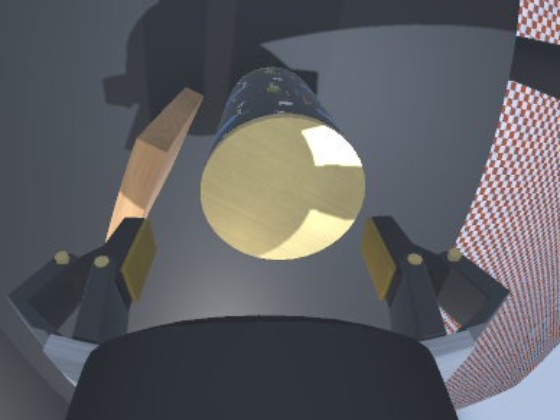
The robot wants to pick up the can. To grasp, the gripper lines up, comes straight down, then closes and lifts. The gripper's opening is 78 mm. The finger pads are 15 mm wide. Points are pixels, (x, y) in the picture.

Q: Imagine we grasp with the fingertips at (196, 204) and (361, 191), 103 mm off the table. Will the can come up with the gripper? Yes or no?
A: Yes
